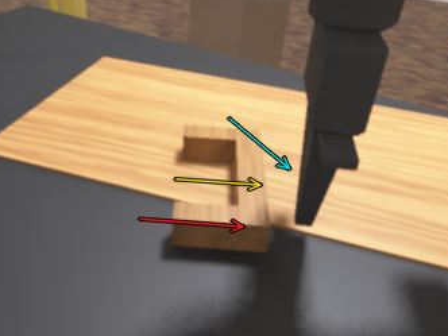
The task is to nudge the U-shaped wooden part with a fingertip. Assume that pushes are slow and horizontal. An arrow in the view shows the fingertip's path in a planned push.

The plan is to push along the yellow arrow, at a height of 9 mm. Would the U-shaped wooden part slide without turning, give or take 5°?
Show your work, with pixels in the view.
The push goes from (175, 179) to (260, 185).
In the view, it goes mostly right.
The center of mass is at (232, 182).
The push's line passes through the center of mass.
Pushing right, through the center of mass, slides it with almost no turn.
Answer: Yes.
